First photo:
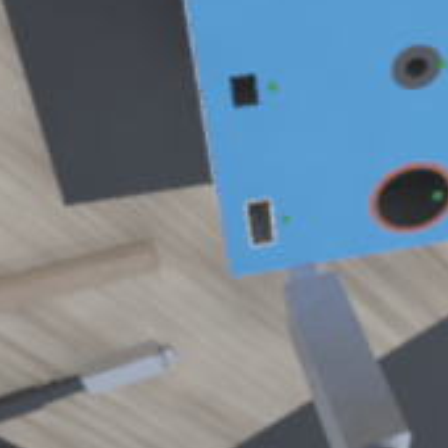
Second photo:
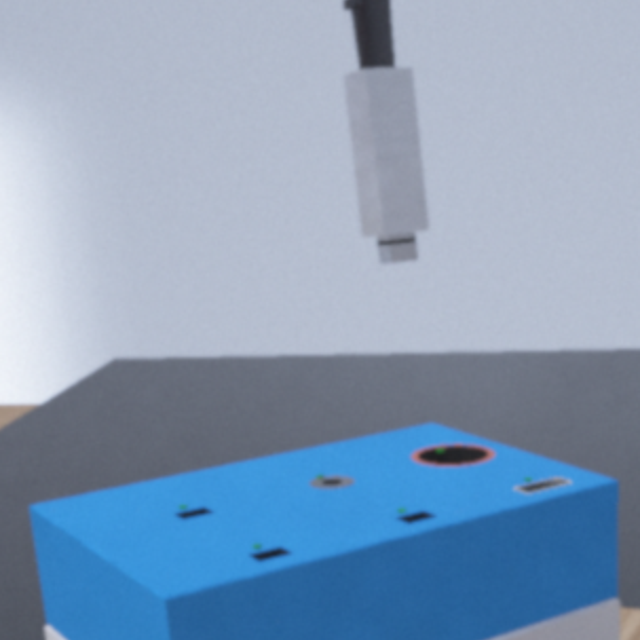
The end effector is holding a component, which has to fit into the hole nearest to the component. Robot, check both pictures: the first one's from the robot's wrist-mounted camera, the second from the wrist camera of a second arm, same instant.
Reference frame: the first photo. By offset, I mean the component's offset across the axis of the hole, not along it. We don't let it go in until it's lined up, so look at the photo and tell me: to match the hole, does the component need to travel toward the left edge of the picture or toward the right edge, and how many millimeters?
Toward the left edge, 2.3 mm

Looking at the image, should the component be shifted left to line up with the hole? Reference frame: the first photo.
Yes

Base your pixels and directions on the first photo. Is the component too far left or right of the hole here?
right

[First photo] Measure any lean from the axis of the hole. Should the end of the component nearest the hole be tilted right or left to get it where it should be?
right

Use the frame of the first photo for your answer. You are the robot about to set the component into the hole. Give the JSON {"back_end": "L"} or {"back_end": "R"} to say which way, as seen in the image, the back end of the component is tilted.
{"back_end": "R"}

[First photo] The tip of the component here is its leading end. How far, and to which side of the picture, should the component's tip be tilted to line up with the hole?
6° to the right
